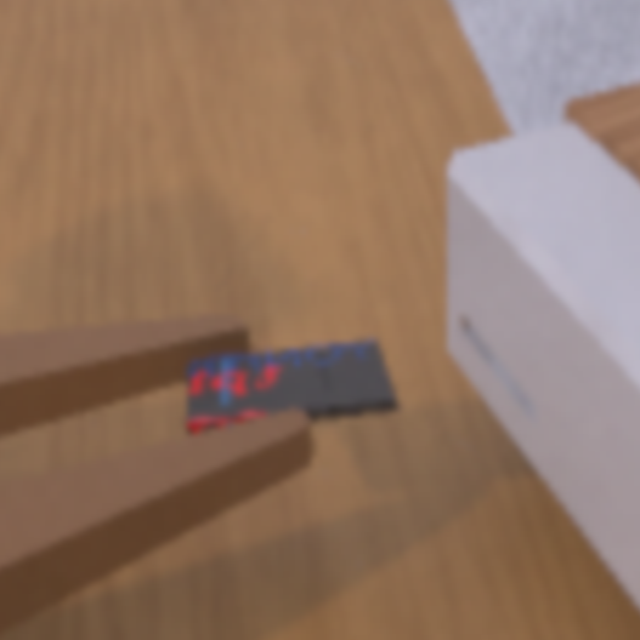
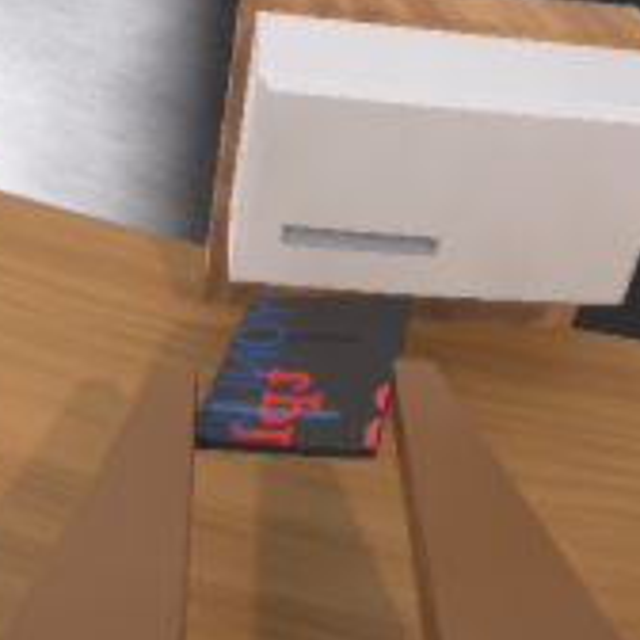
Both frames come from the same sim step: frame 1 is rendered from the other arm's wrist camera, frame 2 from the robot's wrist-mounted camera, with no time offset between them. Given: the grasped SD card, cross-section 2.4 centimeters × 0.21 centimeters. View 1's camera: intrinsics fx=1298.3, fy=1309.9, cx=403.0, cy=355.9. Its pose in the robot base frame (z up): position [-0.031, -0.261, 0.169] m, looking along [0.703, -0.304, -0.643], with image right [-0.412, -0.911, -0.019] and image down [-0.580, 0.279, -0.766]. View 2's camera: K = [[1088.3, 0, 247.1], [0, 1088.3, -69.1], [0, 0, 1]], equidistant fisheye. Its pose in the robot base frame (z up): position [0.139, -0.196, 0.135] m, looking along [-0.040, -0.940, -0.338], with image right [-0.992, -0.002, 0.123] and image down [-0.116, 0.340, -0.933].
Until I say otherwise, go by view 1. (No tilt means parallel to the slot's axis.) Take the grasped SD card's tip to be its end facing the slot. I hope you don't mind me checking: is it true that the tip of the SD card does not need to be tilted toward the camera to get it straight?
Yes

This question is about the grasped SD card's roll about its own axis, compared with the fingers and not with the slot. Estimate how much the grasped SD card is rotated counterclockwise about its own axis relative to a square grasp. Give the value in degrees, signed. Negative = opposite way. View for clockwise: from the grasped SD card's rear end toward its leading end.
9

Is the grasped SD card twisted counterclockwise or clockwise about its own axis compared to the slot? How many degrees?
counterclockwise, 17°

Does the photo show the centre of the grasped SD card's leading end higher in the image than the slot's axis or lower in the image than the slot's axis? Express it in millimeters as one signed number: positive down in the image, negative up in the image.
-4.2

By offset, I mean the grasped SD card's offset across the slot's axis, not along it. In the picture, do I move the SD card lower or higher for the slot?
Move it lower in the picture.

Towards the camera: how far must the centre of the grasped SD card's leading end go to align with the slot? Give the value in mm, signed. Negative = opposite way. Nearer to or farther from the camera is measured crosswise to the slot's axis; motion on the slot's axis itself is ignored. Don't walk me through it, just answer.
4.1

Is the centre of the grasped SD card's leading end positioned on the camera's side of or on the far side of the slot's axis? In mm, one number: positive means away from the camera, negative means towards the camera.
4.1
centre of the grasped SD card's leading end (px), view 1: [387, 373]
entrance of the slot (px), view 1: [496, 366]
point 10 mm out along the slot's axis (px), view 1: [440, 384]
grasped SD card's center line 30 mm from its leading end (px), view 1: [199, 395]
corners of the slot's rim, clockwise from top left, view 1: [460, 312], [535, 406], [534, 425], [460, 330]
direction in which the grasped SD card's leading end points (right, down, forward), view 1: [0.99, -0.12, 0.11]
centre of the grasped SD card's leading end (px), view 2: [331, 302]
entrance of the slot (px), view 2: [360, 241]
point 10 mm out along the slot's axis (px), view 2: [366, 279]
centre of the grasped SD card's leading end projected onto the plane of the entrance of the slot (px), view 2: [325, 237]
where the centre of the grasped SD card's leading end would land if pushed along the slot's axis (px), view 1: [479, 344]
